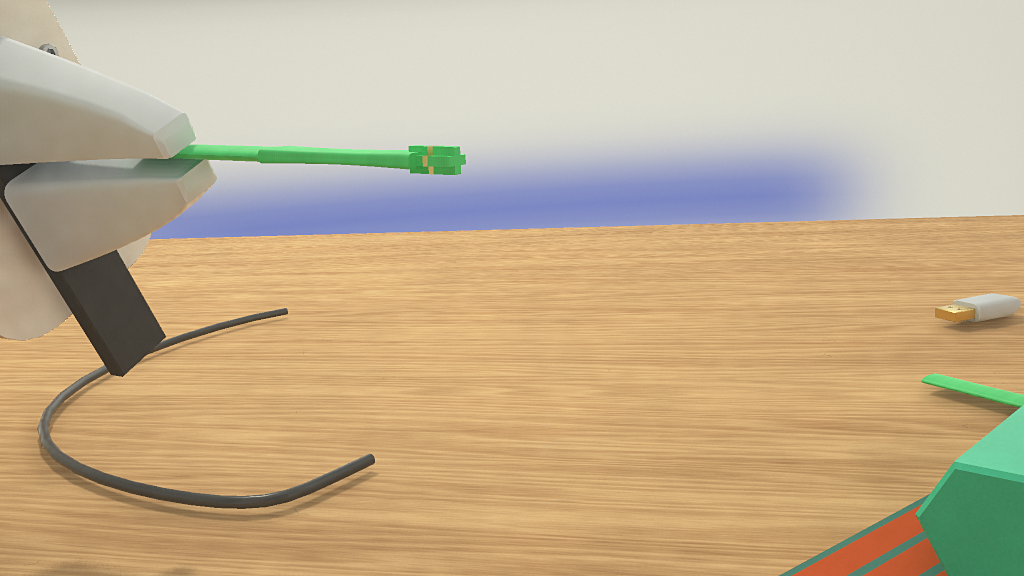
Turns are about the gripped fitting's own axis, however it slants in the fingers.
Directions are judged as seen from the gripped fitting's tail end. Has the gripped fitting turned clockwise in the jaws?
No
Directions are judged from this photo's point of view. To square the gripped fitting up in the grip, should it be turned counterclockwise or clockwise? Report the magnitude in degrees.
Counterclockwise, 25 degrees
